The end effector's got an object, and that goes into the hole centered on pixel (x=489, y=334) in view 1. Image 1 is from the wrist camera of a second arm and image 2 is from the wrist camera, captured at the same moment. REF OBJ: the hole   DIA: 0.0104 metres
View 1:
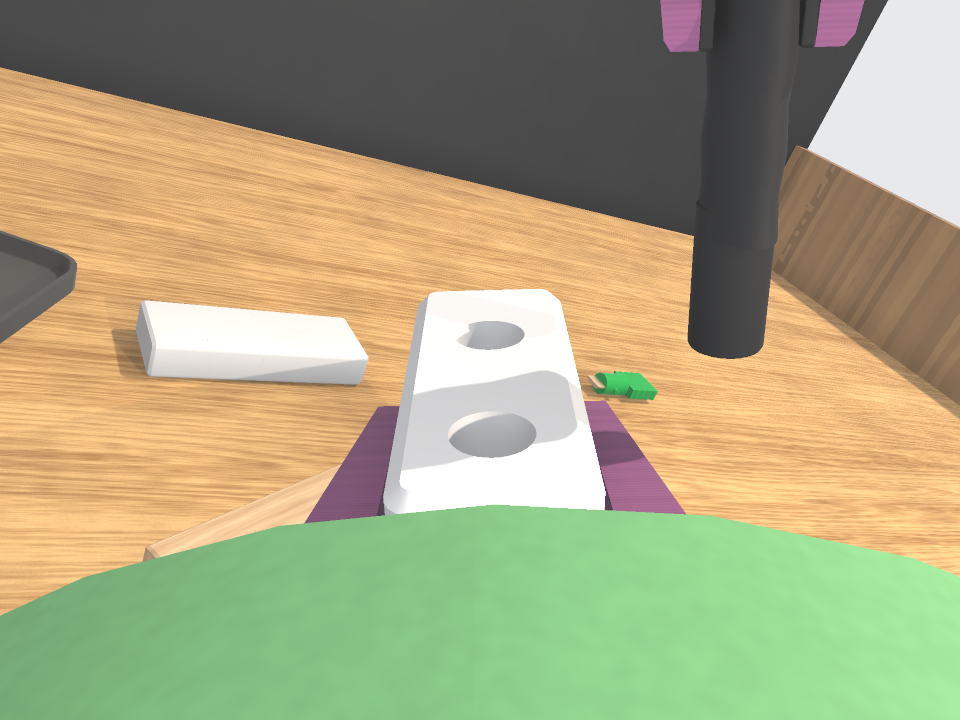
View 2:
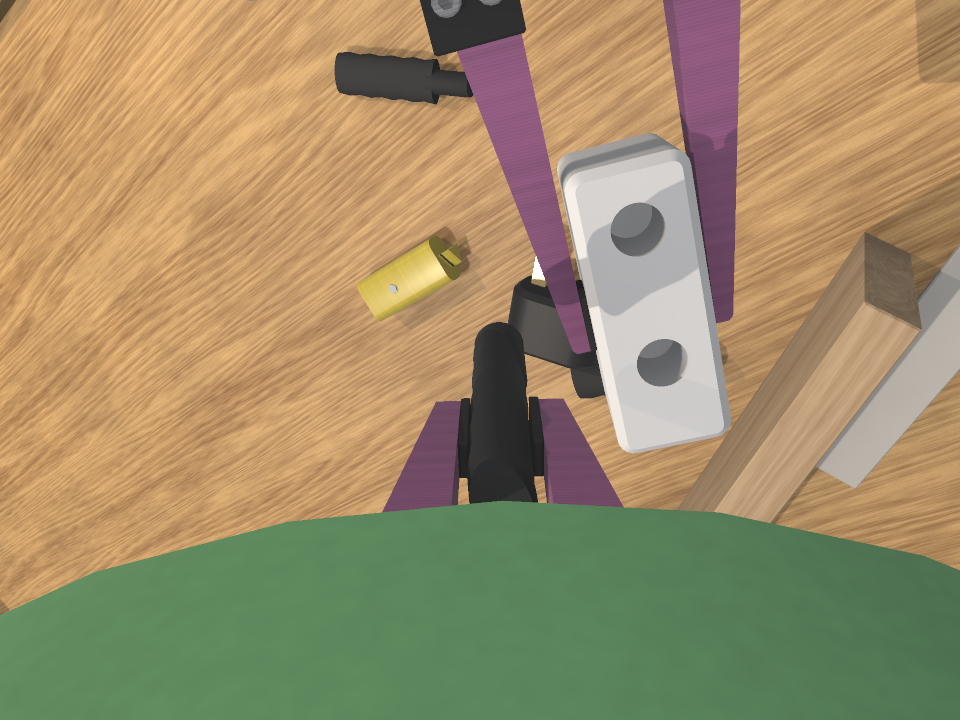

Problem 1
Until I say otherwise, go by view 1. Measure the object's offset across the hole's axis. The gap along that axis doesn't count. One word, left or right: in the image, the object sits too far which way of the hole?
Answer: right
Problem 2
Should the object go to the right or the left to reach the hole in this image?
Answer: The left
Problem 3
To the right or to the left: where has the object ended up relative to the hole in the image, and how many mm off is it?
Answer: To the right, 33 mm
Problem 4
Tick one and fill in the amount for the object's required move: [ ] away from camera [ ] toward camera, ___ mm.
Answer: Away from camera, 8 mm
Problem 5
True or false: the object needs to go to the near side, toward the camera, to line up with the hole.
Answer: False
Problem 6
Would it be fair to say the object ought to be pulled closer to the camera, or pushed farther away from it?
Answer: pushed
